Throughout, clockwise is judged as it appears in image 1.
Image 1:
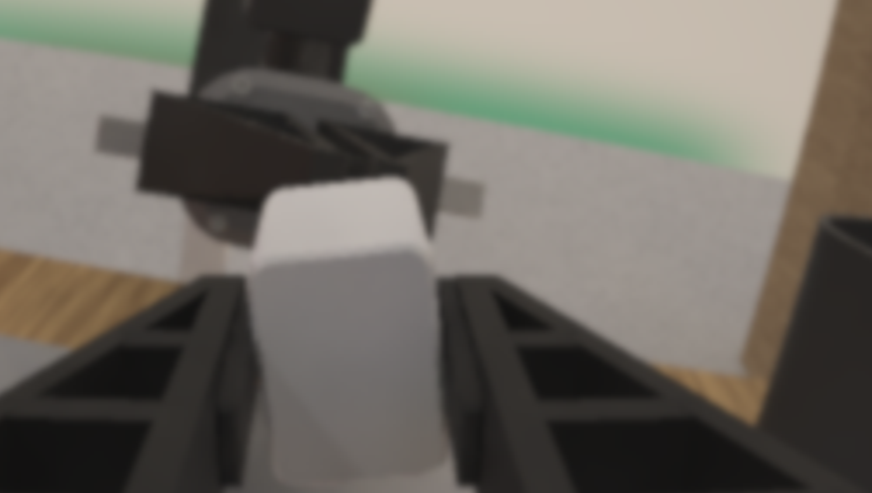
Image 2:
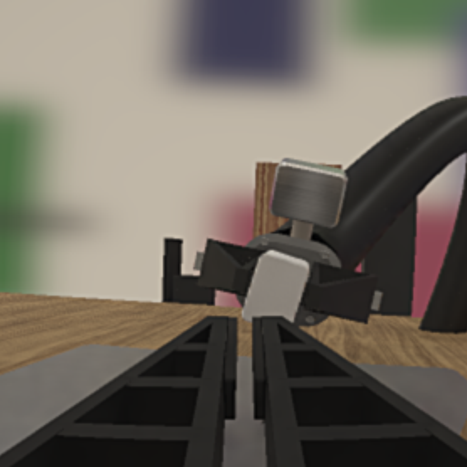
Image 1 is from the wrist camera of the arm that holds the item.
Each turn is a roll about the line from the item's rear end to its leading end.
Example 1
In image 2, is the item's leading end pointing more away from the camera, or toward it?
toward
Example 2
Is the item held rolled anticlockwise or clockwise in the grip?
anticlockwise
